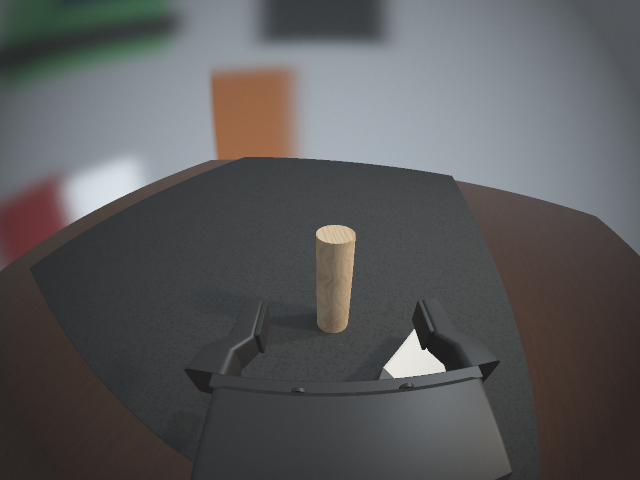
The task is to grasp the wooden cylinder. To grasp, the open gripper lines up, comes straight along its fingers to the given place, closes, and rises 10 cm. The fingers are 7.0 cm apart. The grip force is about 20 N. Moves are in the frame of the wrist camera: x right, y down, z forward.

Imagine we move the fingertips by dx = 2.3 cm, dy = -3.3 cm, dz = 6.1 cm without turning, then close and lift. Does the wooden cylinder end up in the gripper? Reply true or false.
false

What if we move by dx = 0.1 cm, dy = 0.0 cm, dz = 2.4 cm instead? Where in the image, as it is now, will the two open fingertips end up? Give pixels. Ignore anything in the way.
[279, 299] and [401, 298]

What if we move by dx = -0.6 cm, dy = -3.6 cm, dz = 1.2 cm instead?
[262, 236] and [398, 237]
